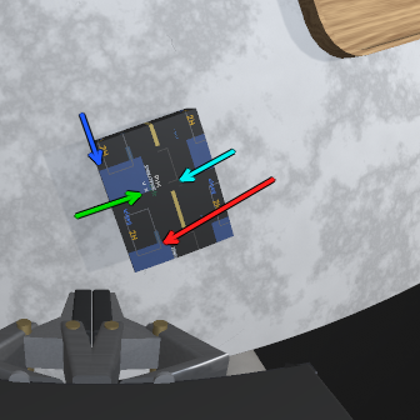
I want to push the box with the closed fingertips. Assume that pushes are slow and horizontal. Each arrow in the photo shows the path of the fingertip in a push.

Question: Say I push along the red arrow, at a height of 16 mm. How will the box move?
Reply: It slides, and turns clockwise by about 50° (seen from above).
